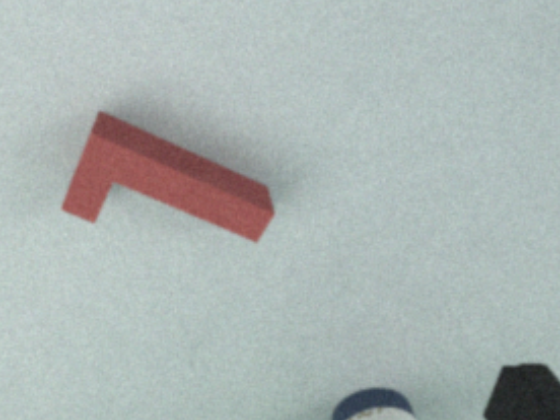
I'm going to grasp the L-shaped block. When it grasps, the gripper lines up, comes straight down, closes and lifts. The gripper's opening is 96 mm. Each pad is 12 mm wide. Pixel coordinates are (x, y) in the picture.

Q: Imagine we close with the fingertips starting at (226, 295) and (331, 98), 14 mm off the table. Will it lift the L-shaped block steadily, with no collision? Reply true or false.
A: true
